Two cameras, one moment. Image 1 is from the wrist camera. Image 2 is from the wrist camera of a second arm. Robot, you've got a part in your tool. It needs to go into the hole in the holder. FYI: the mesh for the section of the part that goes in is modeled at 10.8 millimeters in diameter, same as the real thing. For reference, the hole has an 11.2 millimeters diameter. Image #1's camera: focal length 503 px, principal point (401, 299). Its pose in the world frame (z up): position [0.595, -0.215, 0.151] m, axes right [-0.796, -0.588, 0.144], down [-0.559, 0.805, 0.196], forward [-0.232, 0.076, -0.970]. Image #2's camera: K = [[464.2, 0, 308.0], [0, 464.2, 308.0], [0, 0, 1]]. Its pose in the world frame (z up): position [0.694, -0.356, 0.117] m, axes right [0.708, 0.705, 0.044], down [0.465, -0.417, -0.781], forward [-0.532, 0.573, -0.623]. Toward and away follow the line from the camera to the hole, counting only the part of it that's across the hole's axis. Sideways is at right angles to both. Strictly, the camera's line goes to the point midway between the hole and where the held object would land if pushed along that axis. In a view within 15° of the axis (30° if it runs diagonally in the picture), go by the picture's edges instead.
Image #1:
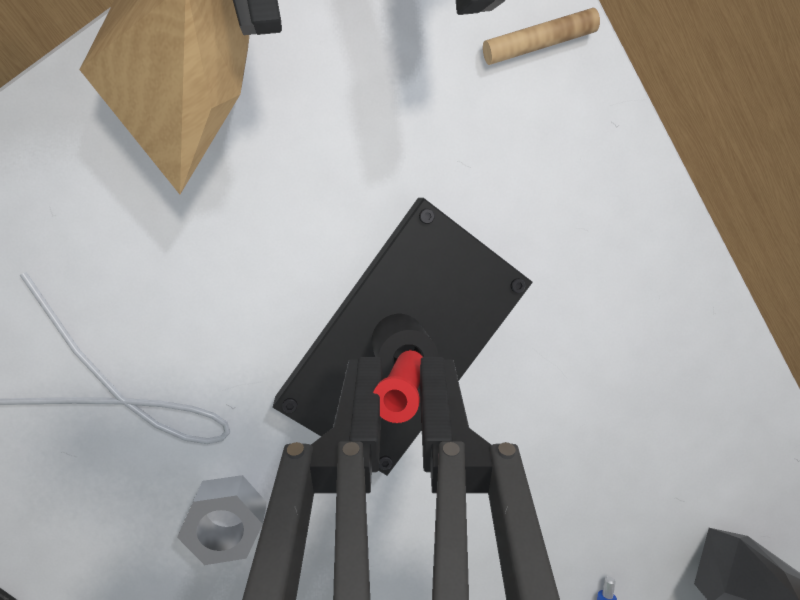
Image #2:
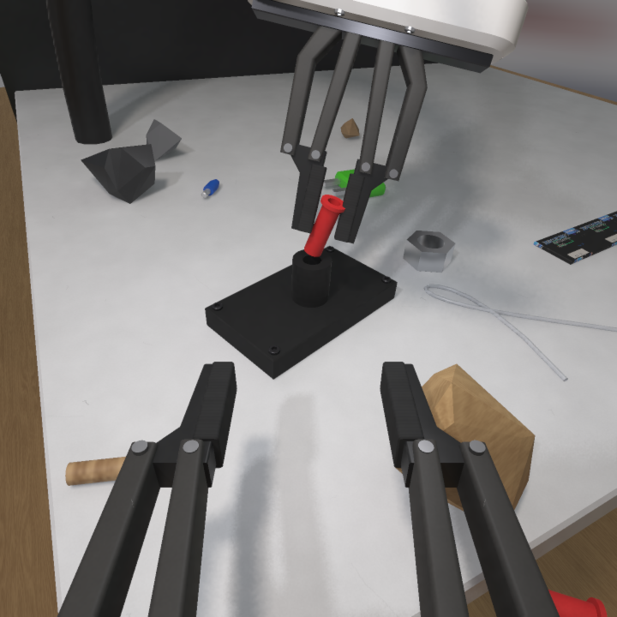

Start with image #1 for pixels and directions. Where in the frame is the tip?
(410, 364)
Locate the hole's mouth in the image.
(408, 359)
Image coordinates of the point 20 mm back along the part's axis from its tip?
(402, 384)
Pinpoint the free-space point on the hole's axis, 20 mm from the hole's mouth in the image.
(417, 377)
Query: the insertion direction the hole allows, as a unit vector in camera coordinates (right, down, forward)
[-0.14, -0.20, 0.97]
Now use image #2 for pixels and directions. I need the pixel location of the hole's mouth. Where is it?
(312, 259)
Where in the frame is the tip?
(312, 251)
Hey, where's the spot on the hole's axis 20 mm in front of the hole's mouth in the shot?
(313, 229)
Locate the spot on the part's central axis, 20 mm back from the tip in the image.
(324, 223)
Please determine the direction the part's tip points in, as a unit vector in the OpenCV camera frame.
[-0.34, 0.71, 0.61]
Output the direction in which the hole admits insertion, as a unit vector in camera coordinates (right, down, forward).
[-0.04, 0.78, 0.62]
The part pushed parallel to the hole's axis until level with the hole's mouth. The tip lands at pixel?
(312, 259)
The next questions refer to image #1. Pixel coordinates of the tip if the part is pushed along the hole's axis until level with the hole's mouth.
(408, 359)
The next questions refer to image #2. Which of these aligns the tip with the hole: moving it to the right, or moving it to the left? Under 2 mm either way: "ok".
ok
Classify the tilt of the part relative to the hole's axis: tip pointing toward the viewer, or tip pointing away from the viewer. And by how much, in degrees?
1 degree away
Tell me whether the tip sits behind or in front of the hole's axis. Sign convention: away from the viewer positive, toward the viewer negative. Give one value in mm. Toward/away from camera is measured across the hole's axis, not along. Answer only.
0
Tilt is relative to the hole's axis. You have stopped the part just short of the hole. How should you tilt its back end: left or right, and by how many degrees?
Left, 18°
